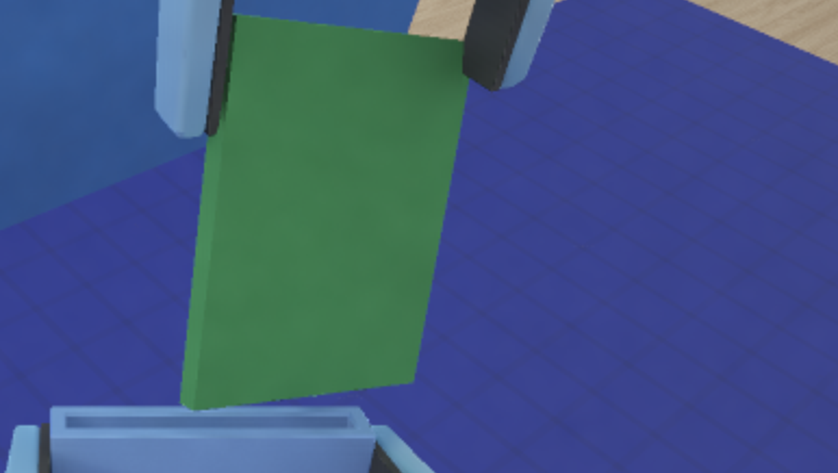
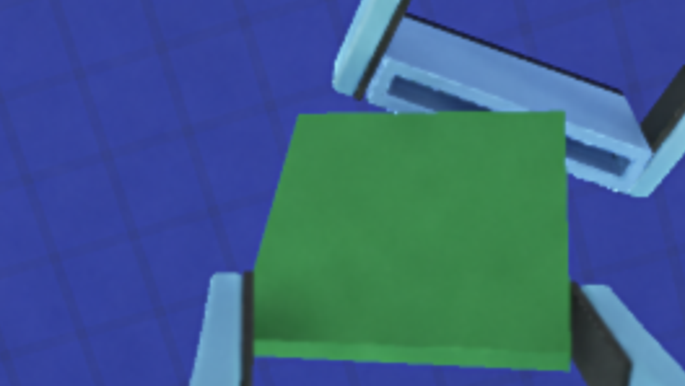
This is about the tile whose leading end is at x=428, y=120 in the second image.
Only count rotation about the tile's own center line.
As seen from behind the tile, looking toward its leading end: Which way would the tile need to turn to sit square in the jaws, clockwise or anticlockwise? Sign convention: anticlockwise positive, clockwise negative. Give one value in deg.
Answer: -11

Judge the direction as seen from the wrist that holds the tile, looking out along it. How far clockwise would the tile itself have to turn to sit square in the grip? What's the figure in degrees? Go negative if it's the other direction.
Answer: 11
